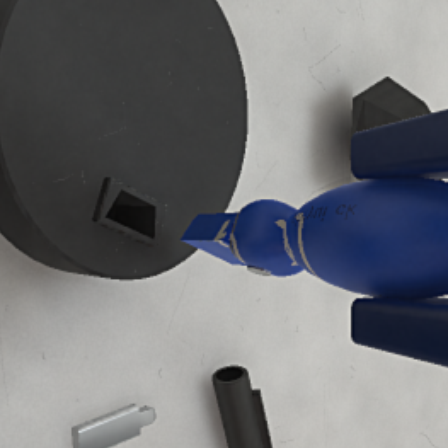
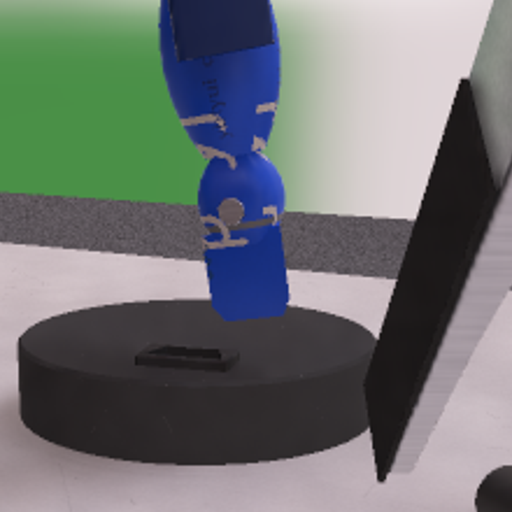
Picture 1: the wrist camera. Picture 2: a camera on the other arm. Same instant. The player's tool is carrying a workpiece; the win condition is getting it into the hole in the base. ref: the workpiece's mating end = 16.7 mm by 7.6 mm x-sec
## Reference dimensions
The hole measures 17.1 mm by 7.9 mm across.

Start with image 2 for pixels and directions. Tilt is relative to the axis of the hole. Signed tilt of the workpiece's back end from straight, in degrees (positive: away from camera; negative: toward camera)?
+2.8°
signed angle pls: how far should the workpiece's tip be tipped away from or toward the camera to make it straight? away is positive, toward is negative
+2.8°
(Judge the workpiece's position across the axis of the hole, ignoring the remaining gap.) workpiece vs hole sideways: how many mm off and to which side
15 mm, right
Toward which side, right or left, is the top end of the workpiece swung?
left
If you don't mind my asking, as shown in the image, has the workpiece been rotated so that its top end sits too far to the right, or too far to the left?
Its top end sits 9.6° too far to the left.
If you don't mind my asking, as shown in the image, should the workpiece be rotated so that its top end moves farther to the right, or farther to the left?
Its top end should move 9.6° farther to the right.
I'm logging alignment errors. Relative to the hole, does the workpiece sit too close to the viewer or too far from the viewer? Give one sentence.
It sits too close to the viewer.
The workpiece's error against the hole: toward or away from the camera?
Toward
